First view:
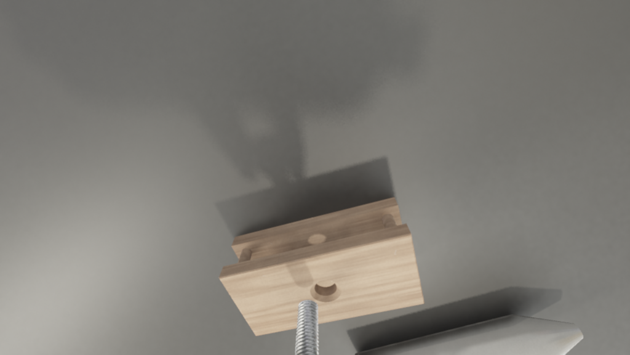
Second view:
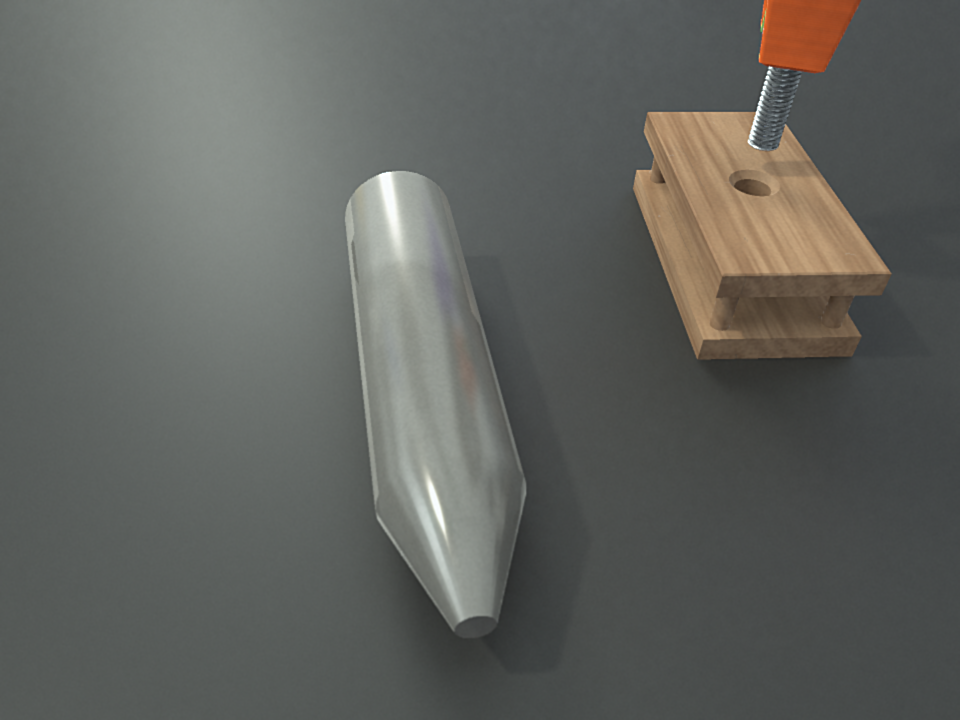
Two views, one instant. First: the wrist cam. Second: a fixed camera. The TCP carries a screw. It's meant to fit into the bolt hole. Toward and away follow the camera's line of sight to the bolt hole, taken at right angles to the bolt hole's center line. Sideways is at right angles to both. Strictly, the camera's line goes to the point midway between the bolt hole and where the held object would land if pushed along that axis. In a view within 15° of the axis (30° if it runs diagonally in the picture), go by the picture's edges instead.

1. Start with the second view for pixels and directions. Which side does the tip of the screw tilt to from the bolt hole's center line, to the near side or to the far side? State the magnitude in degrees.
0°

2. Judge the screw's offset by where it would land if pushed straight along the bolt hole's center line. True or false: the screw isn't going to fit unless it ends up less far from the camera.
True

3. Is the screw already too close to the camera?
No
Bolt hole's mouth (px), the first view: (325, 291)
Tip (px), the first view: (308, 305)
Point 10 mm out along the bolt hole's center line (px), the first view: (326, 312)
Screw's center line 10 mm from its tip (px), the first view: (307, 329)
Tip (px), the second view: (763, 144)
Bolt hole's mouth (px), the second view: (754, 182)
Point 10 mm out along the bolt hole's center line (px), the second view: (765, 147)
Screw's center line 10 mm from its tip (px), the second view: (774, 107)
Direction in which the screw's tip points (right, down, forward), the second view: [-0.03, 0.72, 0.69]
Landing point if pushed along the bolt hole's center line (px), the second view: (755, 169)
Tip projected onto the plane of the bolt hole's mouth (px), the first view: (308, 290)

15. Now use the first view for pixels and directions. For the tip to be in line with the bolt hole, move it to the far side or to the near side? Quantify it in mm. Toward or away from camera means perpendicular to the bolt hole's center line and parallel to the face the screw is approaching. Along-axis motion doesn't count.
0.3 mm to the far side

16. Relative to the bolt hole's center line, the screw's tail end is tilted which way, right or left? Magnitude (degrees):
0°
